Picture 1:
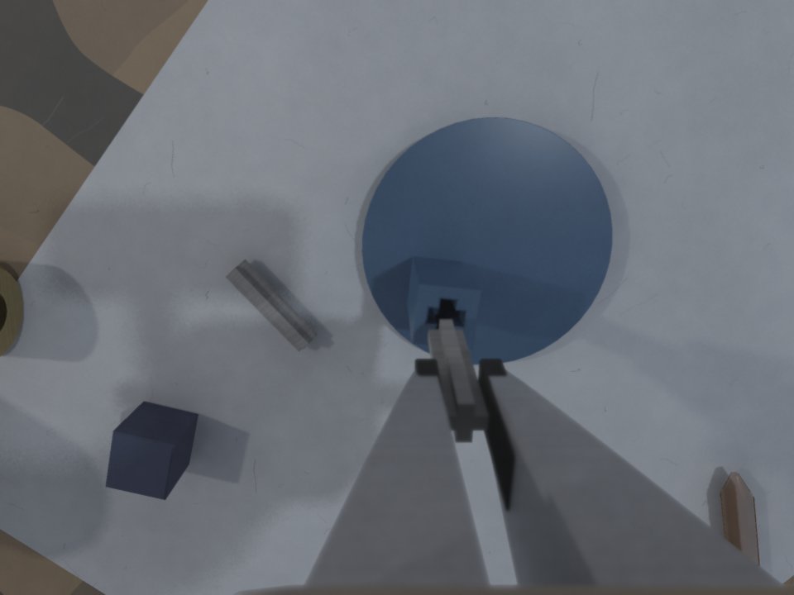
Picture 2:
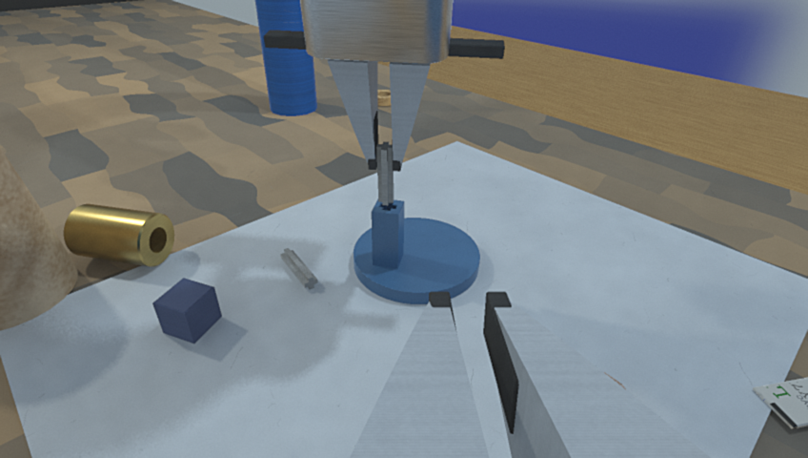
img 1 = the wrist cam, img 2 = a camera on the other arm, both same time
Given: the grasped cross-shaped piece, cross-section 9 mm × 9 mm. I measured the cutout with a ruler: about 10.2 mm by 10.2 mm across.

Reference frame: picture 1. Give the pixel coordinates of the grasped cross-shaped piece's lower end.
(445, 334)
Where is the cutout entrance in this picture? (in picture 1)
(446, 318)
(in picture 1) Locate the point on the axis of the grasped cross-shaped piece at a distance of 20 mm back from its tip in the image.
(454, 374)
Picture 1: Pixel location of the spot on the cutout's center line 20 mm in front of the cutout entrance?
(455, 343)
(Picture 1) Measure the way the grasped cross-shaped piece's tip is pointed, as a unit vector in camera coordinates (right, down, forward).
[0.00, -0.37, 0.93]
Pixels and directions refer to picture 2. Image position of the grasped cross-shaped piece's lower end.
(386, 200)
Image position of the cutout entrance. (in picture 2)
(388, 205)
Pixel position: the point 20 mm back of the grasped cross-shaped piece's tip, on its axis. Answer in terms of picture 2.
(385, 173)
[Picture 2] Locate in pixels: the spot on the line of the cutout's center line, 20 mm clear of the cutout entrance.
(388, 176)
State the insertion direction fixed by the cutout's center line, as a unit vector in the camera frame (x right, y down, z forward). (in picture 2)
[-0.02, 0.84, 0.55]
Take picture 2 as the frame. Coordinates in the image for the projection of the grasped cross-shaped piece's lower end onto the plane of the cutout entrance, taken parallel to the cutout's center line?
(386, 208)
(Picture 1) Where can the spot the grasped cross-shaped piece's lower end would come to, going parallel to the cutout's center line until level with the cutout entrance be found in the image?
(443, 328)
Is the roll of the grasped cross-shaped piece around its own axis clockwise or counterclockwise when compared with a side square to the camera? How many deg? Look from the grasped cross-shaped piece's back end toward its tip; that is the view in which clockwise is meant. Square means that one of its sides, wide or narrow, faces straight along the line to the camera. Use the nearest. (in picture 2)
Hard to tell from this view: somewhere between 28° clockwise and 4° counterclockwise. A closer look or another angle would help.
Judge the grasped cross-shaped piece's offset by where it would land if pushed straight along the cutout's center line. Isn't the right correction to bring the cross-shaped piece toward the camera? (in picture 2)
No
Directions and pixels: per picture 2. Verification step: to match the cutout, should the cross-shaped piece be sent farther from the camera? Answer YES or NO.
YES
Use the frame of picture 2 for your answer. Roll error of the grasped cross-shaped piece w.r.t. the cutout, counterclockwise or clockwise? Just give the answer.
counterclockwise
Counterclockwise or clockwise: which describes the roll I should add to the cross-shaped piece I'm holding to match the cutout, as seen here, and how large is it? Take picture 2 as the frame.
Clockwise, 6°.
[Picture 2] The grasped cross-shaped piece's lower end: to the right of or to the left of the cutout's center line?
left
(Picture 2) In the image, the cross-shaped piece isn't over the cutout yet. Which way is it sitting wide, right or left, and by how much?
Left, 1 mm
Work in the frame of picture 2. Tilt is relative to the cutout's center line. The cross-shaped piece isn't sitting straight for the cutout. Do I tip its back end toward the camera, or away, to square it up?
Away
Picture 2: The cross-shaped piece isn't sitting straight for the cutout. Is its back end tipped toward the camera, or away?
Toward
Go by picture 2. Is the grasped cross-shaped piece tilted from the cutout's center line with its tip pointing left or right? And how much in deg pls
1° right
